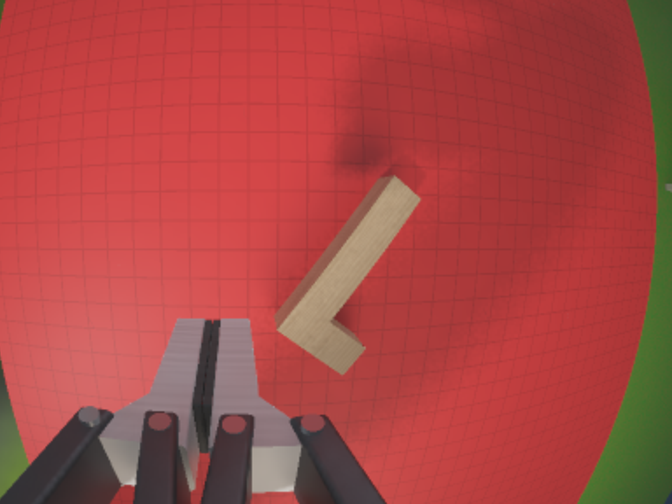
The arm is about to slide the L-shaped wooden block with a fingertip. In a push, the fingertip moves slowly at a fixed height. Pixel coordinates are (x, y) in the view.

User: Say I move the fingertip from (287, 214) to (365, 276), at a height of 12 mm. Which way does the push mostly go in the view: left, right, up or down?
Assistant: right

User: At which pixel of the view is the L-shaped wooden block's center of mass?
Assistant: (343, 278)

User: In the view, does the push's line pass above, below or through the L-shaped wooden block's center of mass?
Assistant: Above it

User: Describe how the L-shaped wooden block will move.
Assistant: It slides, and turns clockwise by about 35° (seen from above).
